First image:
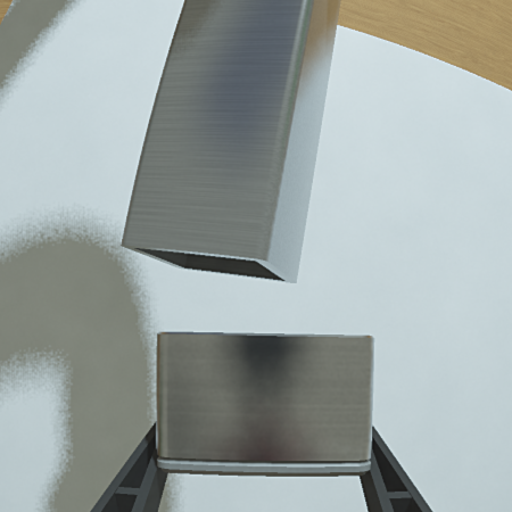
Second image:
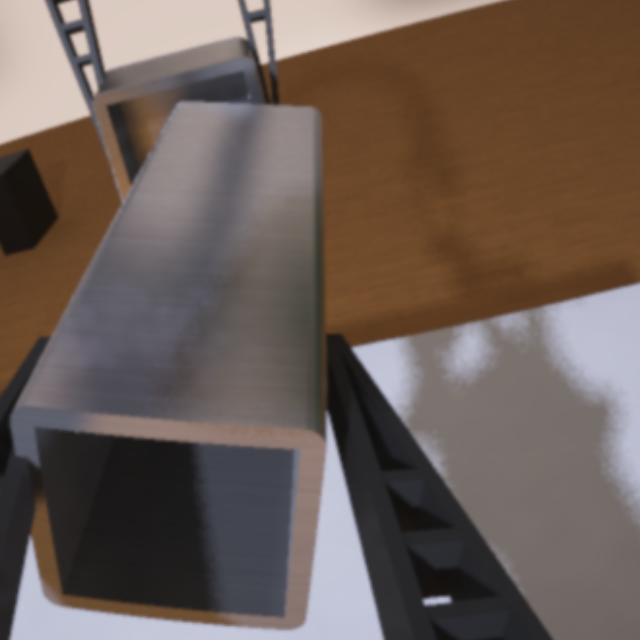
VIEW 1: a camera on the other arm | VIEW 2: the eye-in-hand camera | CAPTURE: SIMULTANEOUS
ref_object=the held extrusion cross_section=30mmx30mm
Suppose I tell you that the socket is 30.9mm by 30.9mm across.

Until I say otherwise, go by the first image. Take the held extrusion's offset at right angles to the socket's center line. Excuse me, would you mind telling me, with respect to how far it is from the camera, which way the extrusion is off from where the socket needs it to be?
Too far from the camera
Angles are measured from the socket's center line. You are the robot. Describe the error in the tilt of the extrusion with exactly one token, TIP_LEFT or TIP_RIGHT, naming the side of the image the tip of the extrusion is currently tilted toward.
TIP_LEFT
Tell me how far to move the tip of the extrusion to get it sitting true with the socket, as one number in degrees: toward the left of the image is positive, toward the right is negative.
-8.0°
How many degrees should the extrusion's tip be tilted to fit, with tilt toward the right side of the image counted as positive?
8.0°
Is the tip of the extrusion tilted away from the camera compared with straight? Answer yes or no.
yes
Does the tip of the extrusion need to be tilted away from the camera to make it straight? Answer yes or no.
no
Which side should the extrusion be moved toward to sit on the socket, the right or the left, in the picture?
right
